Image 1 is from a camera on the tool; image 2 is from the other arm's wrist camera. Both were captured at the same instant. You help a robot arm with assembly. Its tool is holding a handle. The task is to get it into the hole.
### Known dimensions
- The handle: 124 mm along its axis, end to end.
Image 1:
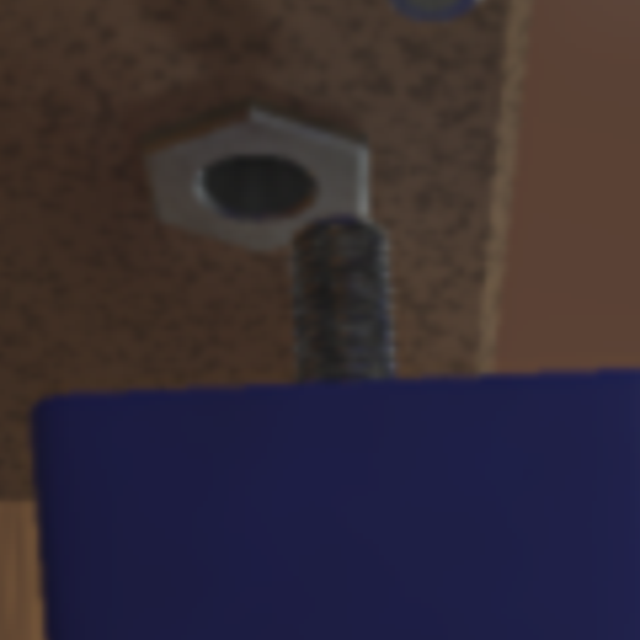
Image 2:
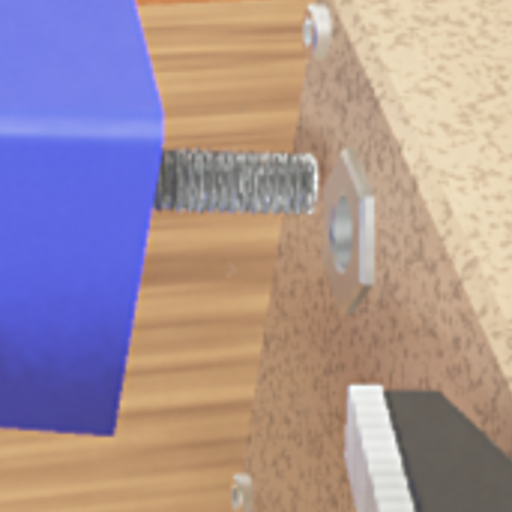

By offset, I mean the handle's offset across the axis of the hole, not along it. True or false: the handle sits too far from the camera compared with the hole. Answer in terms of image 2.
False
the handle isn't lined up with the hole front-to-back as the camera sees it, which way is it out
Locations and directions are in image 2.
forward, toward the camera
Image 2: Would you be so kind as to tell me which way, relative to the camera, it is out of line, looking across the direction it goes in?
Toward the camera
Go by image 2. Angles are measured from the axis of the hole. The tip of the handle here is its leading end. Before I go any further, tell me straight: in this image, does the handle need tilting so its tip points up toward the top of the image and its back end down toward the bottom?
Yes
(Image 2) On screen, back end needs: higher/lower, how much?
Lower, 2°
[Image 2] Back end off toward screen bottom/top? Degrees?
Toward screen top, 2°
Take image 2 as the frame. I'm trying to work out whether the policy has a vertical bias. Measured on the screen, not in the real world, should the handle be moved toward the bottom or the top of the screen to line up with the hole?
Bottom
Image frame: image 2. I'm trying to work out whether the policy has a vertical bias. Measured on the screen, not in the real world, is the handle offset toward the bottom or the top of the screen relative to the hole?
Top
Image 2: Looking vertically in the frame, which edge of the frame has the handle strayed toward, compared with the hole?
The top edge
